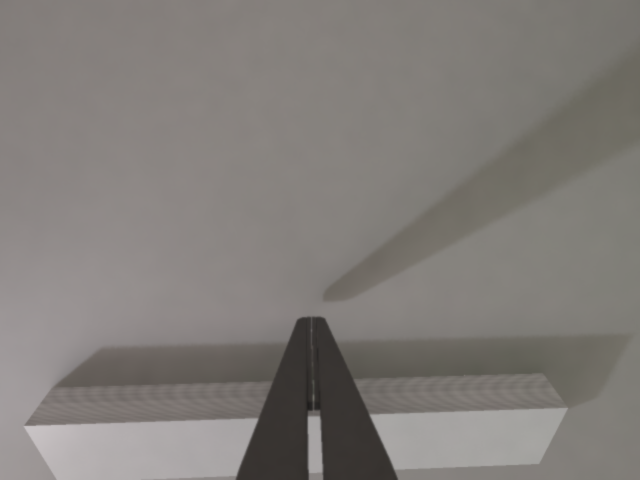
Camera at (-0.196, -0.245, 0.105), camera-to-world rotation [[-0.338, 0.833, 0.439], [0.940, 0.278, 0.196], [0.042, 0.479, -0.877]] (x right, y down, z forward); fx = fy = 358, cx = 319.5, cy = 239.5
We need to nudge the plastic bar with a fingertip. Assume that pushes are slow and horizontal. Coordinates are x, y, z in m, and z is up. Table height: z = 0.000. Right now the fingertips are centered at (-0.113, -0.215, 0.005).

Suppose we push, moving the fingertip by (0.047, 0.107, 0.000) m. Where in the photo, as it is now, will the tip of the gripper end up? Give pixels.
(490, 445)

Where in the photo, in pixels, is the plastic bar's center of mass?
(304, 427)

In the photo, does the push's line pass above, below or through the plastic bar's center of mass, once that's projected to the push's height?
Above it

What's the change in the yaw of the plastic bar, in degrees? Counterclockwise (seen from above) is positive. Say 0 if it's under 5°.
-19
